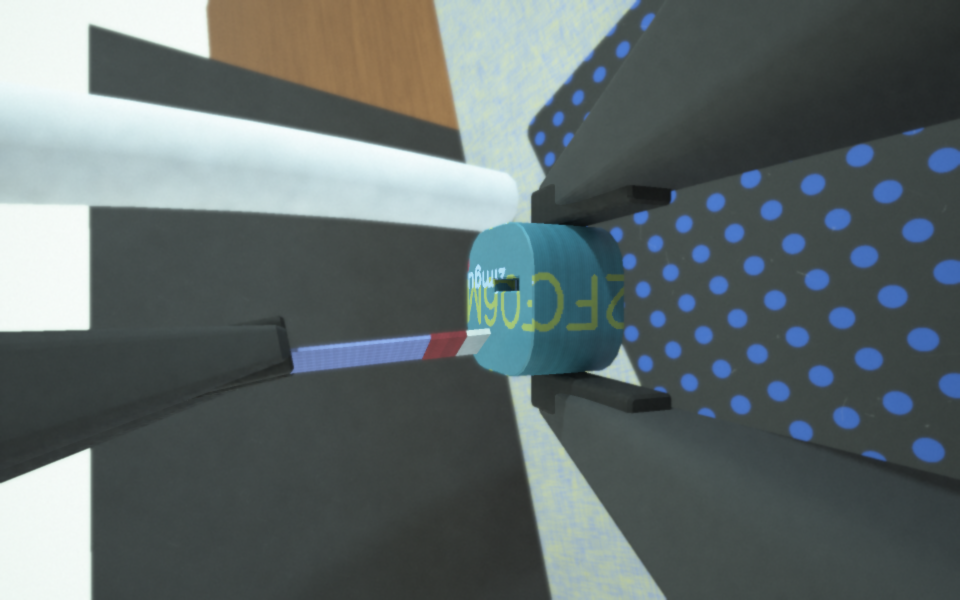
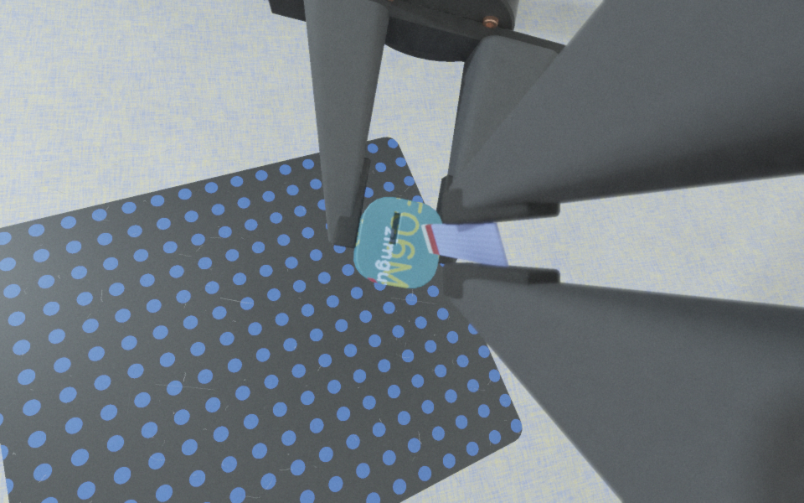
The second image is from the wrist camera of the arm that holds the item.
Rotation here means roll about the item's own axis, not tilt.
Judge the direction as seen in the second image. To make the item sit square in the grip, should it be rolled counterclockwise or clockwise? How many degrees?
17° clockwise
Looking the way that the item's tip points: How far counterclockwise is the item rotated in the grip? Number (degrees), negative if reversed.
17
